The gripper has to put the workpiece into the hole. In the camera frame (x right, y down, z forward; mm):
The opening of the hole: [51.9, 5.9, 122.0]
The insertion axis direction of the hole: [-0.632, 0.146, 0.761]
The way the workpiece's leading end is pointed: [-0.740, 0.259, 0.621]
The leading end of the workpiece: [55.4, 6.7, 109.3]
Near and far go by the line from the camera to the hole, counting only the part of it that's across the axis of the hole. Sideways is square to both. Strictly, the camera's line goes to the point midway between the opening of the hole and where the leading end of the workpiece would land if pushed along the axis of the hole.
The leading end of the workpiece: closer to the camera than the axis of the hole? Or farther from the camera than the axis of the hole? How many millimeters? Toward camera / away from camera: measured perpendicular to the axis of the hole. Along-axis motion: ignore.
5.4 mm closer
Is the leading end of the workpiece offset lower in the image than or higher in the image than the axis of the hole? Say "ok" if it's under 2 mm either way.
Lower
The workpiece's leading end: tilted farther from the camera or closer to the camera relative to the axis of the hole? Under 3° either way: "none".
Closer
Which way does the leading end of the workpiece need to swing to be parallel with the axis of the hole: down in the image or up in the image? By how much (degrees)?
7° up
